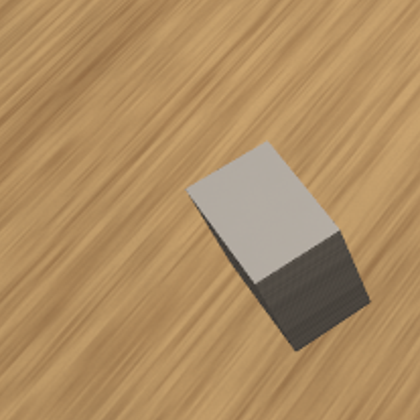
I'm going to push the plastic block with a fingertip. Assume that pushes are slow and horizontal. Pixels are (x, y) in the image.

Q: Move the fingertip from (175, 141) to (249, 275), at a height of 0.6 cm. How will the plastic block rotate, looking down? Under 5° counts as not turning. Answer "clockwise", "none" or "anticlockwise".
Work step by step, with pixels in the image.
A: In the image, it goes mostly down.
The center of mass is at (281, 247). Projected to the push's height, it's at (293, 270).
The push's line passes left of the center of mass.
Pushing down, left of the center of mass, turns it counterclockwise.
Answer: anticlockwise
